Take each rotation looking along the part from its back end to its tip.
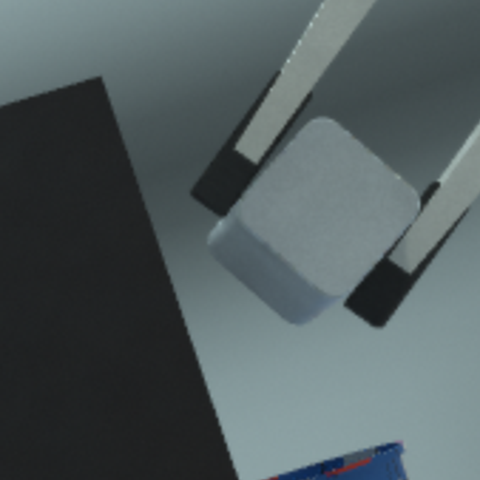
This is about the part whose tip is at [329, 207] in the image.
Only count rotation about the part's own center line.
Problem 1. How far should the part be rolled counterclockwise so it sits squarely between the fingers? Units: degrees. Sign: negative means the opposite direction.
-6
